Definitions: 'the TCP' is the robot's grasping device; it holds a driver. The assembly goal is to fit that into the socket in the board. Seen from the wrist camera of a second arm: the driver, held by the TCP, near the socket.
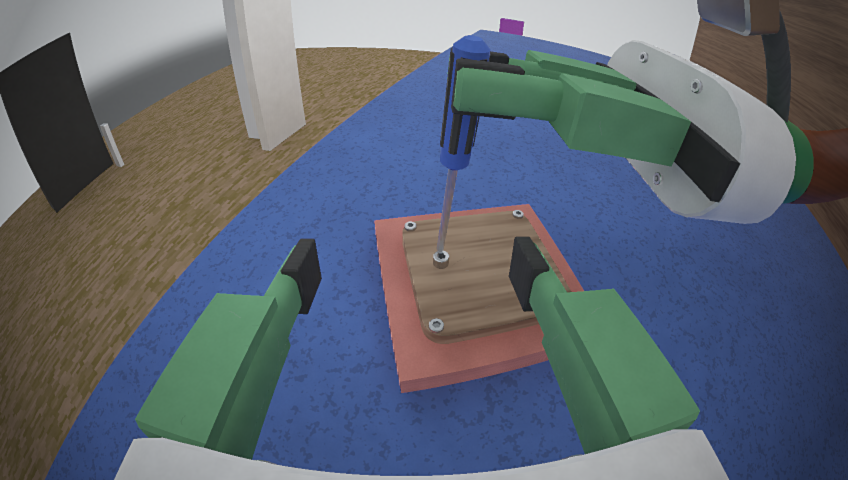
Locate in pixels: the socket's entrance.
[441, 255]
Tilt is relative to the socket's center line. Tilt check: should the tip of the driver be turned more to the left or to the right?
right
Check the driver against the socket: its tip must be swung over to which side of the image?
Right
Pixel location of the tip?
[439, 249]
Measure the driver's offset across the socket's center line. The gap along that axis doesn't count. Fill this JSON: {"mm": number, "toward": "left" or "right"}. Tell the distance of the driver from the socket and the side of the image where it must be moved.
{"mm": 1, "toward": "right"}
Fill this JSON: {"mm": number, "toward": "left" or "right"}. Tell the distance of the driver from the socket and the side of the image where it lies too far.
{"mm": 1, "toward": "left"}
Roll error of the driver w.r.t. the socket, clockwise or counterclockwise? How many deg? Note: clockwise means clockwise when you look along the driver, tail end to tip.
Can't tell exactly from this view: probably between 47 deg clockwise and 4 deg clockwise. A closer look or another angle would help.
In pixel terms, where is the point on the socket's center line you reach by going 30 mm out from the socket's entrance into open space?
[445, 209]
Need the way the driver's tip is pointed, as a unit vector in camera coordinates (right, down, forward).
[-0.06, 0.62, 0.78]
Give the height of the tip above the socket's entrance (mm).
1
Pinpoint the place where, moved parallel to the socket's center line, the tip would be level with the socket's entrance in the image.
[439, 251]
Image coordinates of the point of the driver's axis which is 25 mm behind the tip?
[445, 217]
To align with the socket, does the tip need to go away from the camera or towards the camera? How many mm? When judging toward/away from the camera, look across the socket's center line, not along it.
3 mm towards
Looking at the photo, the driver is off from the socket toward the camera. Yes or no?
No
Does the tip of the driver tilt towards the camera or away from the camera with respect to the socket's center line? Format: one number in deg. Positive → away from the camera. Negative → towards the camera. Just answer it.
+8
